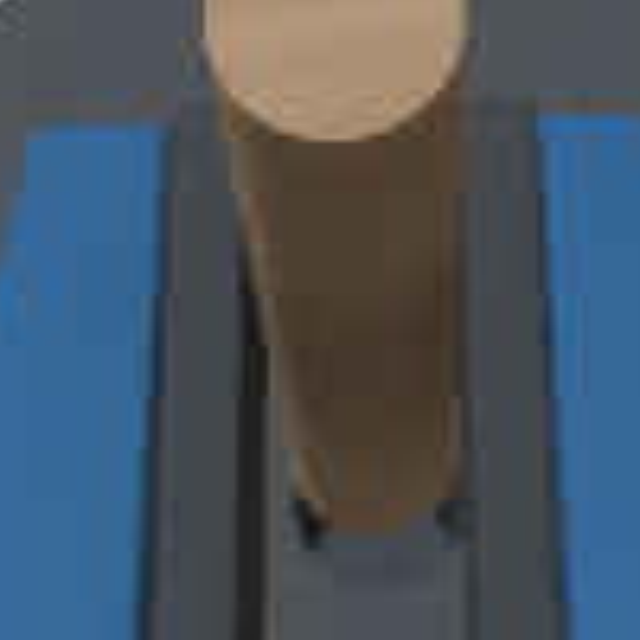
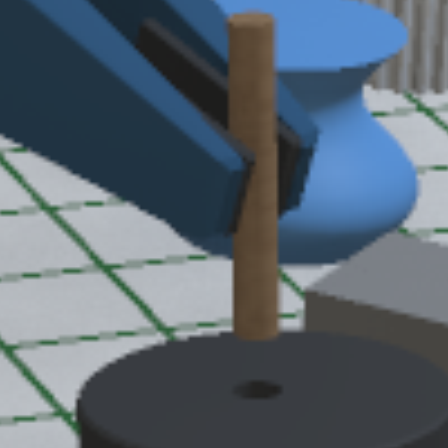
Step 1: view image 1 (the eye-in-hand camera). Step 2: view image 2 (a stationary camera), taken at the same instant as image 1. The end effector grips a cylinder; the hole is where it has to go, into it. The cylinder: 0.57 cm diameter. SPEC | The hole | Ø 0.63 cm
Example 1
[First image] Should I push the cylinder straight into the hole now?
Yes. It's lined up and straight, so slide it straight in.
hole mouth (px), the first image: (380, 506)
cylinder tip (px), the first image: (374, 454)
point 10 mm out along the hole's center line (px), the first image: (375, 437)
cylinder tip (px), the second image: (256, 332)
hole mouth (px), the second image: (257, 390)
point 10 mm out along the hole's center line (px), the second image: (255, 313)
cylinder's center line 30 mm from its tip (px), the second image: (252, 95)
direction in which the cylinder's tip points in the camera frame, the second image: [0.02, 0.88, 0.47]
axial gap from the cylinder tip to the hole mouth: 8 mm
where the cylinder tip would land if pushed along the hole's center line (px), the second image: (257, 390)
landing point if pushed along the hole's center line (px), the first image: (378, 504)
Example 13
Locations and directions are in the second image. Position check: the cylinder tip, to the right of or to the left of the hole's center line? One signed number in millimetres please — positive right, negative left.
0
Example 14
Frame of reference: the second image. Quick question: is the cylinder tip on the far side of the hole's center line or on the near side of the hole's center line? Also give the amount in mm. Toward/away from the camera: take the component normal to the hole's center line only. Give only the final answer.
0 mm
